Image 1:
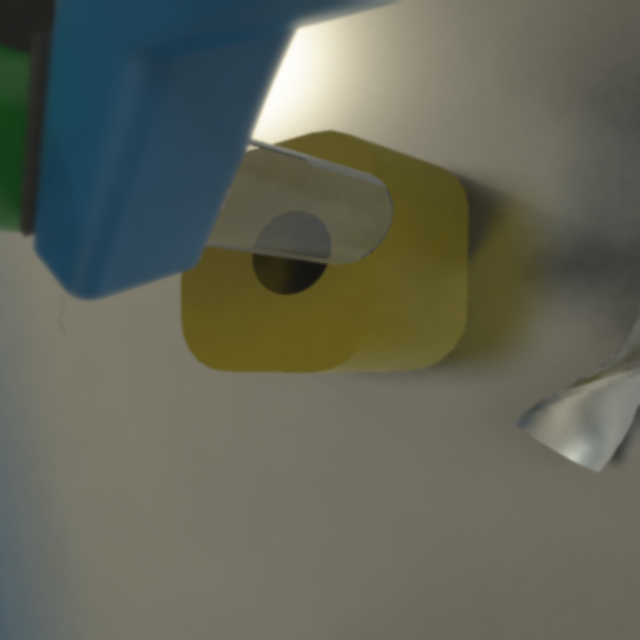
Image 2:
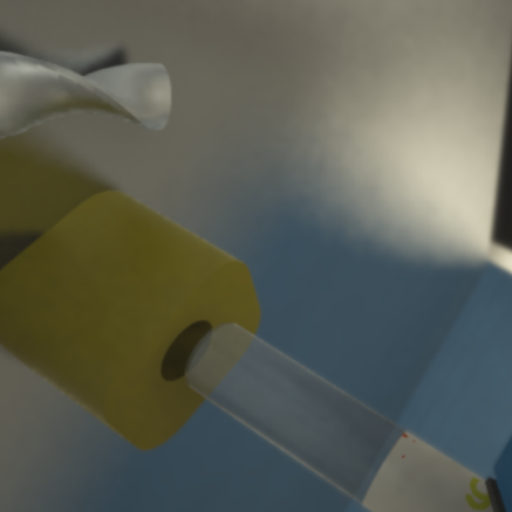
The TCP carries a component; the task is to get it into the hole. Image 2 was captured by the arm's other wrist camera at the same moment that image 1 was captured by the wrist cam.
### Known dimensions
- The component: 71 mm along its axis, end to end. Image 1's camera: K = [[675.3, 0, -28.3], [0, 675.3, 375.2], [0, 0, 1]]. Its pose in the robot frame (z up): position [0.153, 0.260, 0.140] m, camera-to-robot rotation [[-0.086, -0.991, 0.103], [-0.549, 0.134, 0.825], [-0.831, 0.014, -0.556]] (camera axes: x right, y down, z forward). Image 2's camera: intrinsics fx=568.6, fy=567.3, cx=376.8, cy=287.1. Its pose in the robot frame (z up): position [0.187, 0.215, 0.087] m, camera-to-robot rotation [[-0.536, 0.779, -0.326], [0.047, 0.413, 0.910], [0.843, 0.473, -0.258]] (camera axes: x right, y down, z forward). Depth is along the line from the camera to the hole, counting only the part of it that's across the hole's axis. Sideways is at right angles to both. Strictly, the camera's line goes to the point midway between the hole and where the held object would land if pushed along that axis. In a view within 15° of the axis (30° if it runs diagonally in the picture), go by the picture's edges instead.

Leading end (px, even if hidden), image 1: [347, 219]
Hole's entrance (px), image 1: [289, 253]
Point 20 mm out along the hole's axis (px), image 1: [214, 241]
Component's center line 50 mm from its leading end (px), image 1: [79, 160]
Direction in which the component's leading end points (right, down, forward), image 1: [0.83, -0.01, 0.56]
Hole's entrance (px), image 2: [187, 350]
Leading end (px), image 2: [210, 352]
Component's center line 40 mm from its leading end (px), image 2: [414, 486]
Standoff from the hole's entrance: 11 mm
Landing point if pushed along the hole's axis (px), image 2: [159, 319]
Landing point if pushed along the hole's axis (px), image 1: [388, 228]
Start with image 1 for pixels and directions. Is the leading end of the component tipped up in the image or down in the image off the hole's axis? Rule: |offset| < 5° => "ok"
ok
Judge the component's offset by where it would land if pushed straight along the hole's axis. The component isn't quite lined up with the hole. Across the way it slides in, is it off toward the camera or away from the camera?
toward
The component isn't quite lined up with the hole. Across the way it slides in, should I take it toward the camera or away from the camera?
away
